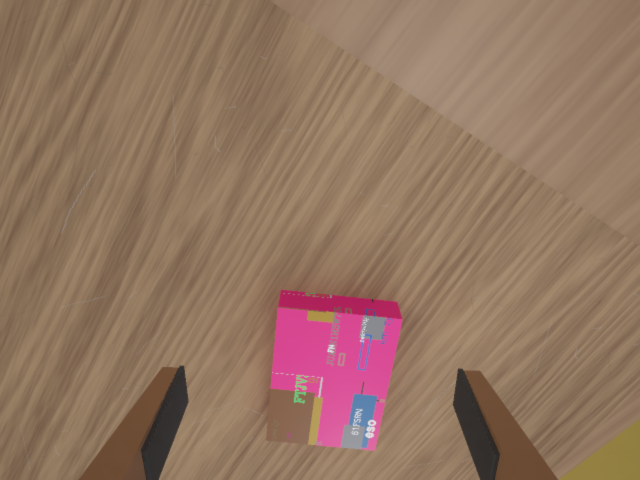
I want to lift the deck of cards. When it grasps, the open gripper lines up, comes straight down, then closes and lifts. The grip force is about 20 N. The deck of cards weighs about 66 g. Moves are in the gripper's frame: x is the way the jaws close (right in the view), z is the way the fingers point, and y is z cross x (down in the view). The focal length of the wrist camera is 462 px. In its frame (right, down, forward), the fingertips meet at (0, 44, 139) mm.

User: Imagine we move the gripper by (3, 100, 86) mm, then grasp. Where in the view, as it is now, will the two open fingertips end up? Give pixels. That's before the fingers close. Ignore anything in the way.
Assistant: (252, 425) and (398, 427)

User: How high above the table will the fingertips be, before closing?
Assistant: 7 mm

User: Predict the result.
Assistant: It's held firmly, and lifts cleanly.
